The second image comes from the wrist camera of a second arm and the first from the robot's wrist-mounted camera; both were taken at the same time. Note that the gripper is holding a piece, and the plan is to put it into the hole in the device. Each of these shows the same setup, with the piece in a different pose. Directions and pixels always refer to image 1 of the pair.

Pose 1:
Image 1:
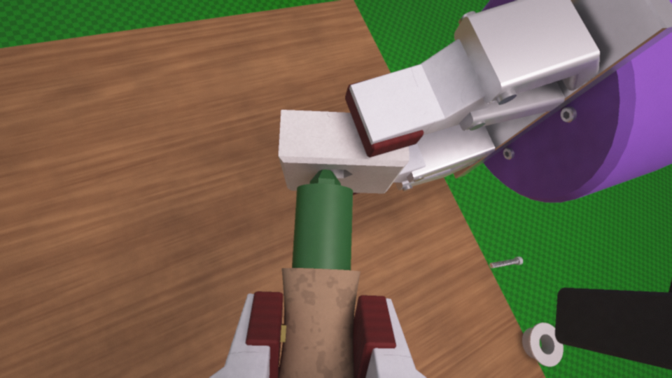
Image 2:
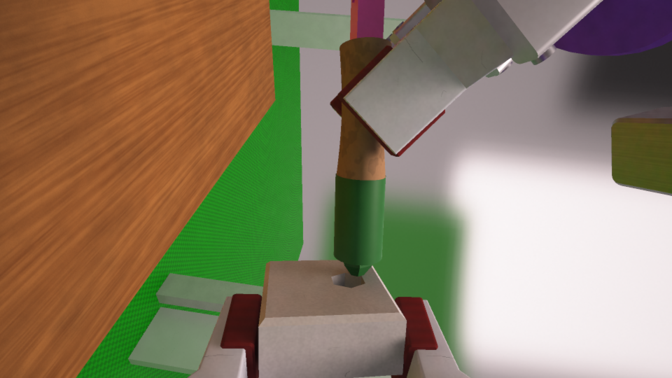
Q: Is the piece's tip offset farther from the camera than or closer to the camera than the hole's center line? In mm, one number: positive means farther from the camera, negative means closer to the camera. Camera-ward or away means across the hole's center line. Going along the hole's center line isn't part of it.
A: -3

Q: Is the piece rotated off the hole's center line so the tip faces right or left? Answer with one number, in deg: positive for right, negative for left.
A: +1

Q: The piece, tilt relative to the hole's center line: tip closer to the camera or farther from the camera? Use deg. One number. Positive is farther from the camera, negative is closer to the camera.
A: 0

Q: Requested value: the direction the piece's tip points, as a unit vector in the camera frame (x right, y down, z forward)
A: [0.04, -0.97, 0.24]

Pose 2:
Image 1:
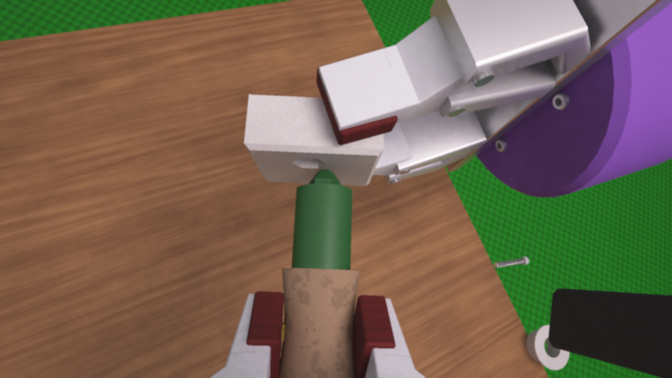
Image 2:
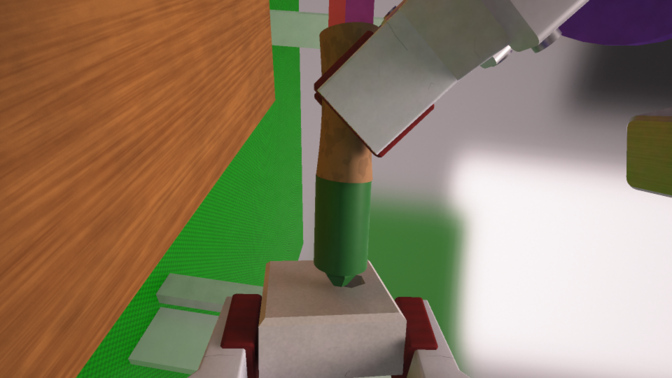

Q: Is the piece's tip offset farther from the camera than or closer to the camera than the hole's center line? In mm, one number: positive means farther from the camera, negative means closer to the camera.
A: +3

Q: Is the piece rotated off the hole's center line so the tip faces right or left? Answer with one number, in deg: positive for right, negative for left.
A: 0

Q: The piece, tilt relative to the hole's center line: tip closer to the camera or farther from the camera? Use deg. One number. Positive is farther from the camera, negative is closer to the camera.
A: 0

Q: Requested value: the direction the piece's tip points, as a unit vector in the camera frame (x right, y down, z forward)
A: [0.04, -0.97, 0.24]
